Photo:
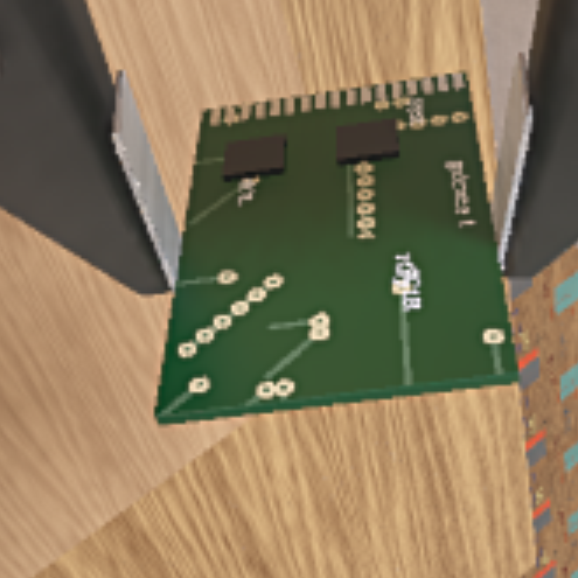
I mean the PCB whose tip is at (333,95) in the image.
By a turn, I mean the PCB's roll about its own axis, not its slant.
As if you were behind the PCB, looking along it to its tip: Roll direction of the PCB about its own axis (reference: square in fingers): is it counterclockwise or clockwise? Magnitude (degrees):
7.1° counterclockwise
